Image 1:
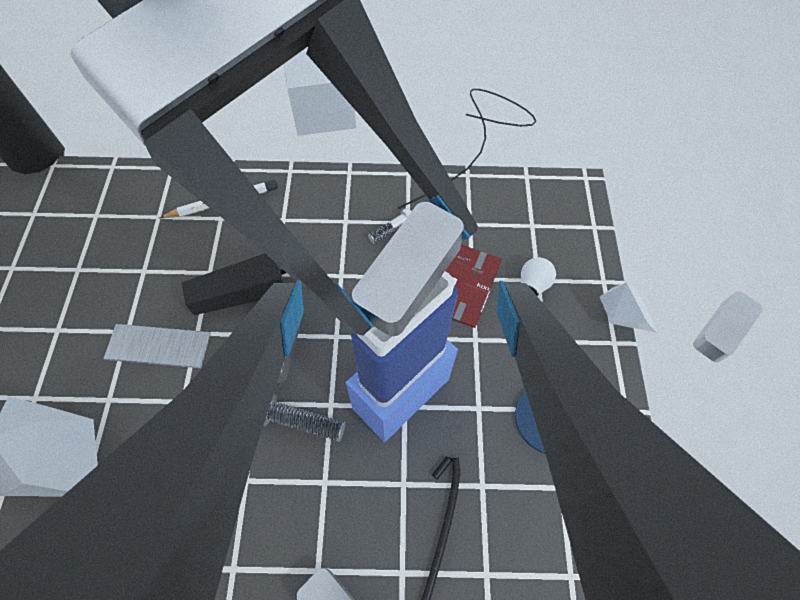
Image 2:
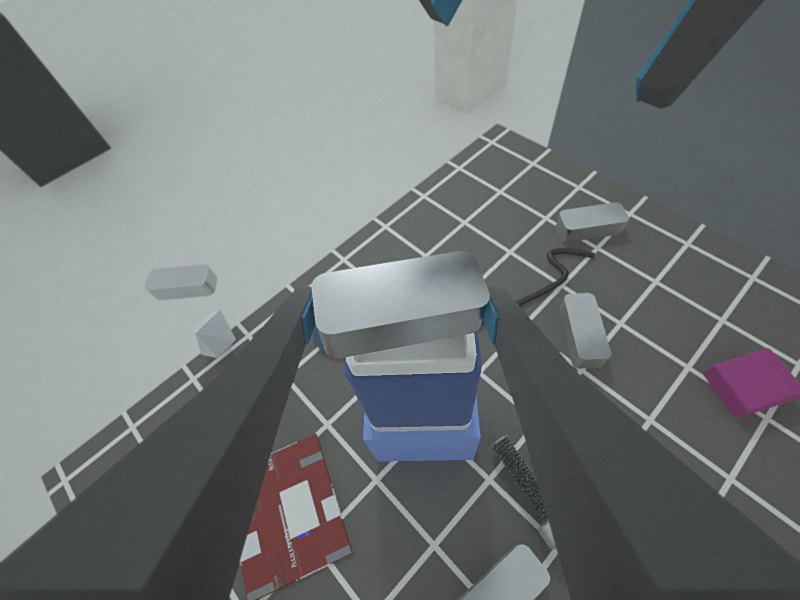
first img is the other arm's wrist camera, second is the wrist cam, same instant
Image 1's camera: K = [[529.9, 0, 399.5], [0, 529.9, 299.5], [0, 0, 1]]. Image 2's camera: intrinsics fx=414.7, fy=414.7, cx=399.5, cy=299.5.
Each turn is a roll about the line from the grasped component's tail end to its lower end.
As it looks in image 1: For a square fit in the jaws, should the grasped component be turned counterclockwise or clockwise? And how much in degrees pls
12 degrees clockwise
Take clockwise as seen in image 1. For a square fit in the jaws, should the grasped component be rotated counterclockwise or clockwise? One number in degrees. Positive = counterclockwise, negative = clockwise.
-12
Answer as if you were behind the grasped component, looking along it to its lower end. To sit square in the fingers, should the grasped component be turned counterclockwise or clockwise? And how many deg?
12 degrees clockwise
